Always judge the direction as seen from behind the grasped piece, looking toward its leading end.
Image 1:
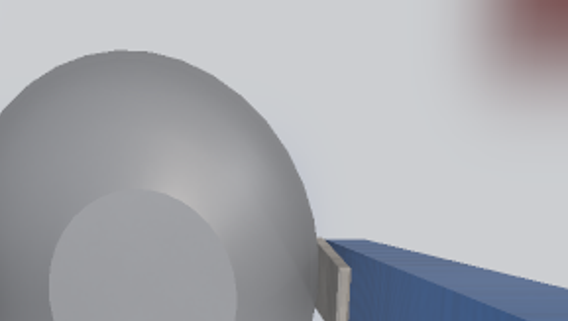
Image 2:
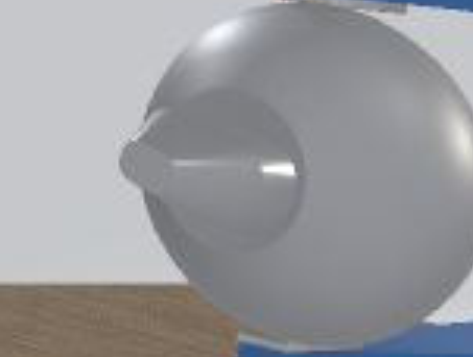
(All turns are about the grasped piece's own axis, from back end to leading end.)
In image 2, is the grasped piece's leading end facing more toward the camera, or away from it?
toward
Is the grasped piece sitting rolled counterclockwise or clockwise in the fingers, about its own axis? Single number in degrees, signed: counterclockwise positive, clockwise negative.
+15
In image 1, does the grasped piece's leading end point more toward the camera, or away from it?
away
